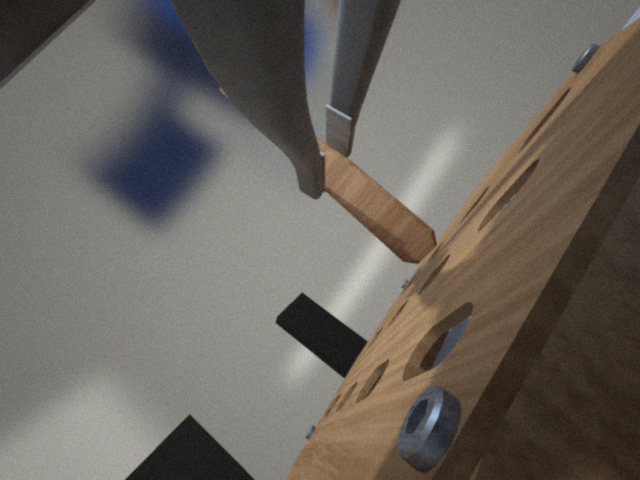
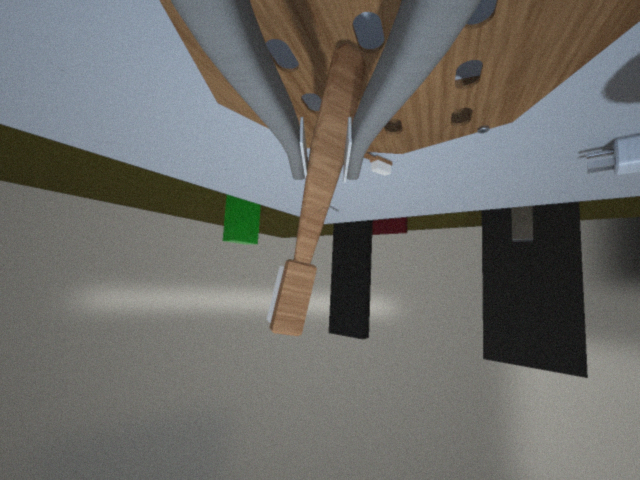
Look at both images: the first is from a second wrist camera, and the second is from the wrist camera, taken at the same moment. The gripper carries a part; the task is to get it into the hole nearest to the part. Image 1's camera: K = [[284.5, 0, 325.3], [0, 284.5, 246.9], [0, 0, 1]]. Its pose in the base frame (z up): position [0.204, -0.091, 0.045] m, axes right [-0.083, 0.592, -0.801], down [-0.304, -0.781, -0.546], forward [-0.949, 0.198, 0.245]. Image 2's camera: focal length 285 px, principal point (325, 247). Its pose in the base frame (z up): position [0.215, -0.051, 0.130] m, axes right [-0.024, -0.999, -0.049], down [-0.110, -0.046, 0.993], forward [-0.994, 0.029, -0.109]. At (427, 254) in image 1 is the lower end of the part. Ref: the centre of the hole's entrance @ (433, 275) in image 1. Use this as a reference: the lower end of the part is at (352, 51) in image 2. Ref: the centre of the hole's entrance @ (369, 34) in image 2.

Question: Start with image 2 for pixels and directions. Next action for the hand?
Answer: Tilt the part's tail end 10° to the right, pivoting on its leading end. Turn it 43° clockwise, as seen from its tail end. Move the part 0.0063 m to the right and 0.0025 m nearer to the camera. Then push it straight in.
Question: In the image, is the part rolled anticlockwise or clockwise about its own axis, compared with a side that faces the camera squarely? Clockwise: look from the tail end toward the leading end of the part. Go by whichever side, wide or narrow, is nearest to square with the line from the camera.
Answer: Clockwise
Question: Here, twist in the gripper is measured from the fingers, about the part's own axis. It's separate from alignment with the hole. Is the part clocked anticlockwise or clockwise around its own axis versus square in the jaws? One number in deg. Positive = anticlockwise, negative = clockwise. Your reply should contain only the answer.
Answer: -26
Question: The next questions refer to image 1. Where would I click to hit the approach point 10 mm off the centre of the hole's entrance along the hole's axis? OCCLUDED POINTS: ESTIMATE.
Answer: (405, 257)
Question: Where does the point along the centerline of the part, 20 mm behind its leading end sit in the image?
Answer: (383, 215)
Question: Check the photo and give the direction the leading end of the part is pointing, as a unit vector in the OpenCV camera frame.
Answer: [0.69, 0.68, -0.27]
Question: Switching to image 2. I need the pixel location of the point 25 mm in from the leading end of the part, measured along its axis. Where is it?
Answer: (338, 108)
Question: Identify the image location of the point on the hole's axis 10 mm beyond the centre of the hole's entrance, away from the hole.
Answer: (368, 58)
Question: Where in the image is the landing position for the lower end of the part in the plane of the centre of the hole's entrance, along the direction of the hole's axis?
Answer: (352, 40)
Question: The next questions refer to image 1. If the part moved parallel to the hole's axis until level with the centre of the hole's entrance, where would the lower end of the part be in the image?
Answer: (440, 262)
